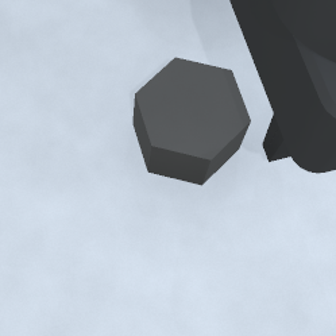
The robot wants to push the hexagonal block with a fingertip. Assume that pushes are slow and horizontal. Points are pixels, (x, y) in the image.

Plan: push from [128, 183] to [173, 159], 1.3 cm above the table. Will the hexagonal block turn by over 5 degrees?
Yes
